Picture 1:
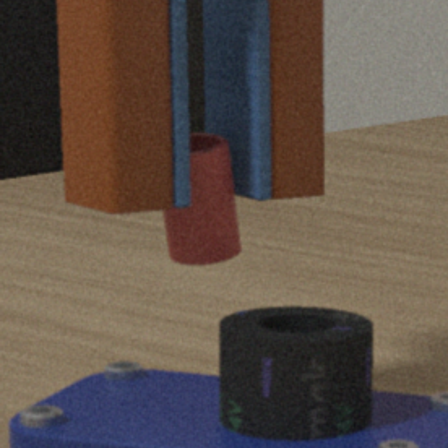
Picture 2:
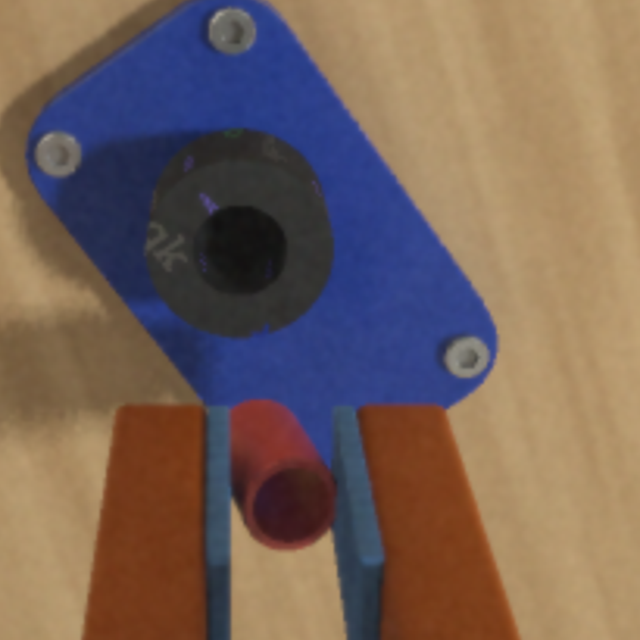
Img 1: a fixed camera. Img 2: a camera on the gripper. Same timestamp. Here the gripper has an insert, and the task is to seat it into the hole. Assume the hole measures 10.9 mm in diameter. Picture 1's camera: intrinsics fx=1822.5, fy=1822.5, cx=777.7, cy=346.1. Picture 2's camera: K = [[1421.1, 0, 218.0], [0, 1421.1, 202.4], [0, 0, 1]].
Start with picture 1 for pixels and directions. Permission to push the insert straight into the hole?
Not yet. Swing the insert's tail end 7° right and 10° farther from the camera, pivoting on its tip. Shift the insert 12.9 mm right and 16.2 mm closer to the camera. Then push it straight in.
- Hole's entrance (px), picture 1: [297, 323]
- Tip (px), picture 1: [205, 252]
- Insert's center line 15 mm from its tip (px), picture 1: [192, 156]
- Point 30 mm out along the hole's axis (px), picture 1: [298, 115]
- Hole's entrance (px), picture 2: [239, 250]
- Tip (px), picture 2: [257, 442]
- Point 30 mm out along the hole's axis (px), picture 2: [244, 356]
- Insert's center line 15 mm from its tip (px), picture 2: [287, 497]
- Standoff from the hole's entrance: 6.9 mm
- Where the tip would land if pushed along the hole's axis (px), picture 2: [255, 415]
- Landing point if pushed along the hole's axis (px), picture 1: [205, 297]
